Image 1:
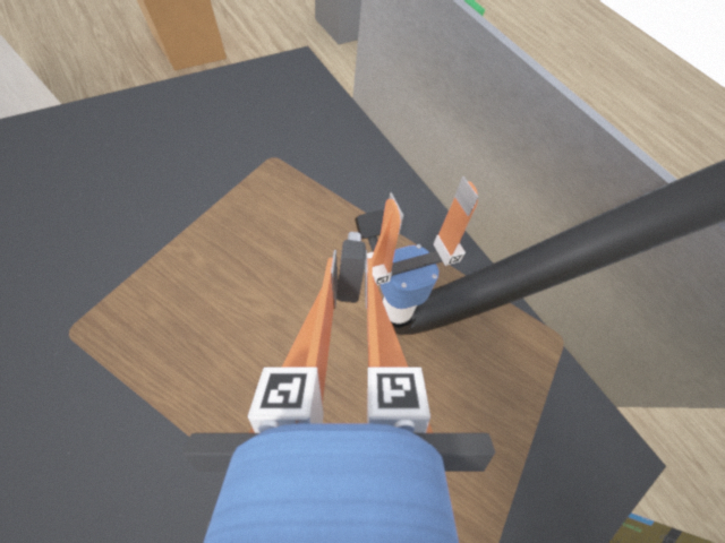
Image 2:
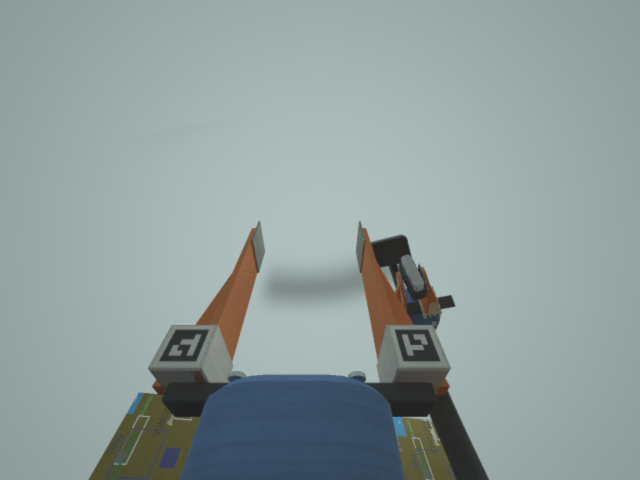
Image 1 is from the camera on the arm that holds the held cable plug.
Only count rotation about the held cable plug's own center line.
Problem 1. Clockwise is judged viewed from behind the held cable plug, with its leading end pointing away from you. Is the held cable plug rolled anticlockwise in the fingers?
no
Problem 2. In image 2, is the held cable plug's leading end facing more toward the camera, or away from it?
toward
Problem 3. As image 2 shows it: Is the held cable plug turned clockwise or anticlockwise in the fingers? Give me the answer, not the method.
anticlockwise
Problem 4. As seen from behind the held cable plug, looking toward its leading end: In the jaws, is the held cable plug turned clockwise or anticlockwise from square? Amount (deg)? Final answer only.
clockwise, 8 deg
